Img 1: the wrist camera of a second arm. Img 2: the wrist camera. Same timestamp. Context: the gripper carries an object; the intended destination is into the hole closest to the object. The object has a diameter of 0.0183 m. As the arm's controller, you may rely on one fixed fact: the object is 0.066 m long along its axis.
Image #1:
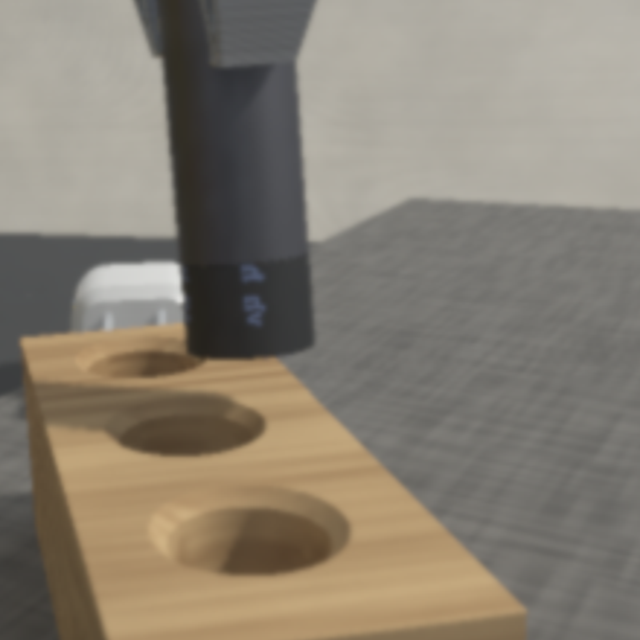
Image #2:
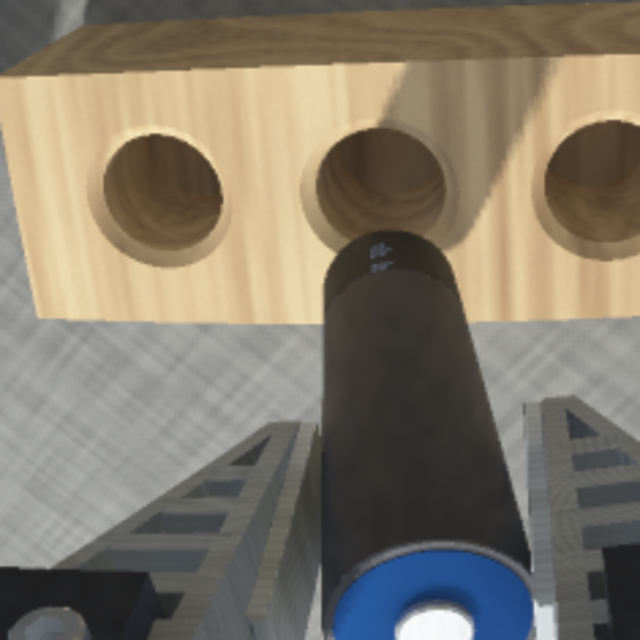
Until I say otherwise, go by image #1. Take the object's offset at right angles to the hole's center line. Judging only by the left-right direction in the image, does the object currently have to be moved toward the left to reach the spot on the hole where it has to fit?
Yes
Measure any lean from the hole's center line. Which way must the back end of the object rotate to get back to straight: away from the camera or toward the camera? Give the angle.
Toward the camera, 8°
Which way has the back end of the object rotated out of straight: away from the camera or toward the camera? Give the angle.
Away from the camera, 8°
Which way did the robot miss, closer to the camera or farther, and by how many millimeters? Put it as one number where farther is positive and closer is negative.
+4 mm
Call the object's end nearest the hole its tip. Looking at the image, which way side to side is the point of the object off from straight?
Right
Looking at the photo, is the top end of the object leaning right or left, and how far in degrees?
Left, 3°
